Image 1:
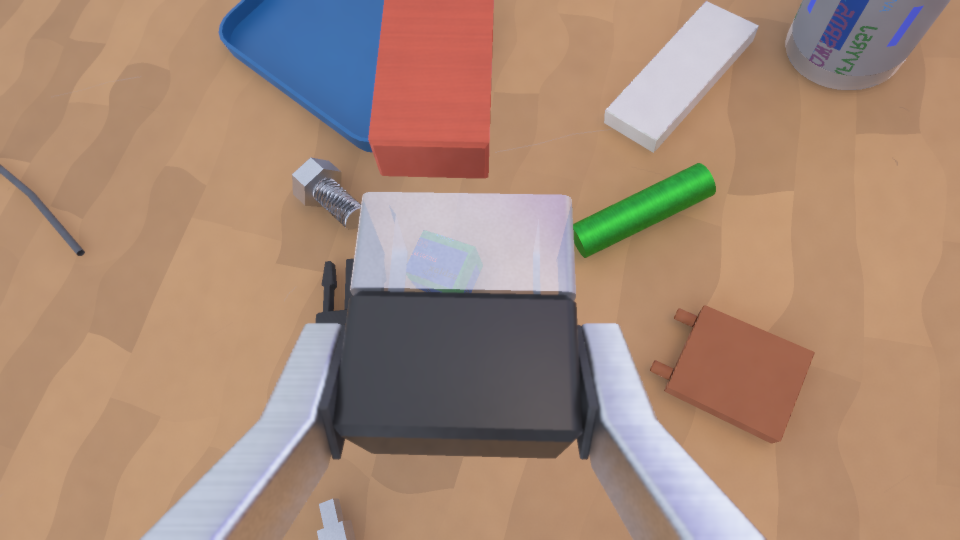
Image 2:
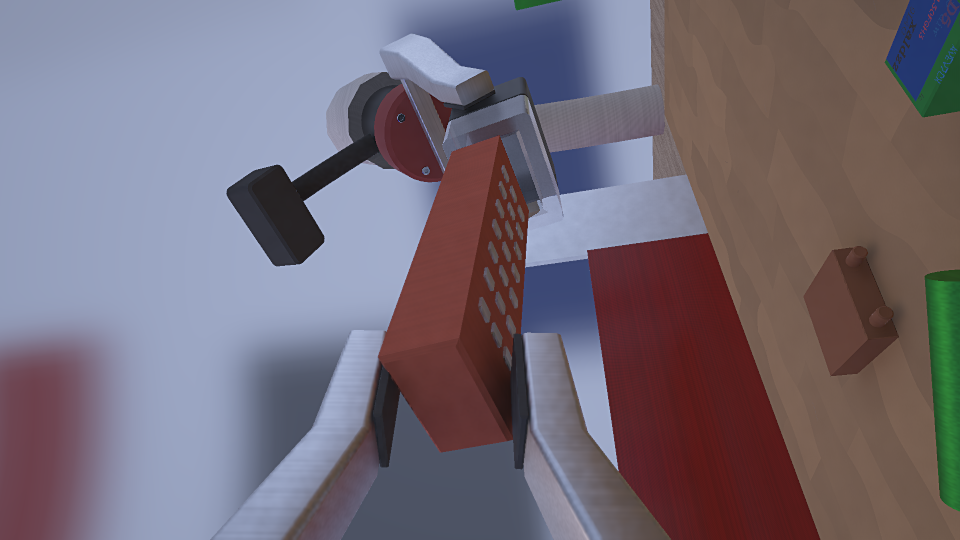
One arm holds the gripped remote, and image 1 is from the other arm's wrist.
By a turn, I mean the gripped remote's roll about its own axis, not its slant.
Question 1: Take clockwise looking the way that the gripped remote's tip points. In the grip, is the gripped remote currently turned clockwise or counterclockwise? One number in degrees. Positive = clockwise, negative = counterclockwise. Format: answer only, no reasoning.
-23
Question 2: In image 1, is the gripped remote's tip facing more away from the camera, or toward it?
Toward
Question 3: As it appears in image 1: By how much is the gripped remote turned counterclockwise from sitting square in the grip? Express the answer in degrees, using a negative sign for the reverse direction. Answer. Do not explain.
-23
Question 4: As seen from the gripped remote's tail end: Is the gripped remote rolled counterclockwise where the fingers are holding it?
Yes
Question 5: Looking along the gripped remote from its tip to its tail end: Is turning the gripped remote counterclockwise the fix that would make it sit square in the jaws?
Yes
